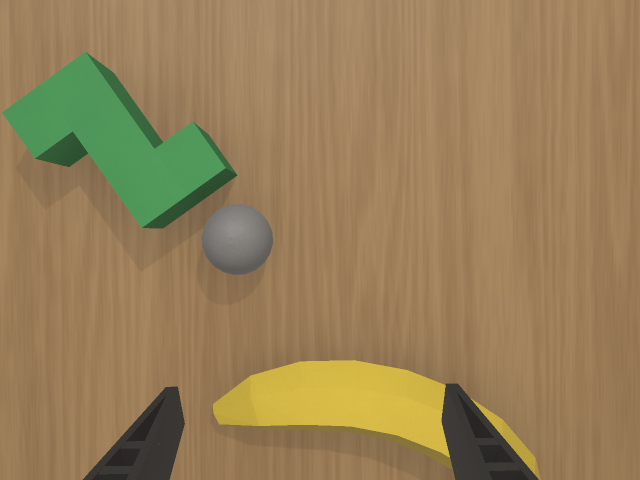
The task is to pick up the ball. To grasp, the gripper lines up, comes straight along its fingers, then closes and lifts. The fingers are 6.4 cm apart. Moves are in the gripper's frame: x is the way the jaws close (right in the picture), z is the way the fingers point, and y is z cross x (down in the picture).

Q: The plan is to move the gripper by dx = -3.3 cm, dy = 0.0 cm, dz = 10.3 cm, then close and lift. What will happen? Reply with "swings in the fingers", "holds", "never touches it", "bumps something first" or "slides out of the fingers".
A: slides out of the fingers

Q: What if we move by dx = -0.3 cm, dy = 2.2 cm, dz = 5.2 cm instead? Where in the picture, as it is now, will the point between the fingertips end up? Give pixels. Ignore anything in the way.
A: (308, 344)

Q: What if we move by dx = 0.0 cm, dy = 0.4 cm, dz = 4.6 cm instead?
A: (315, 312)
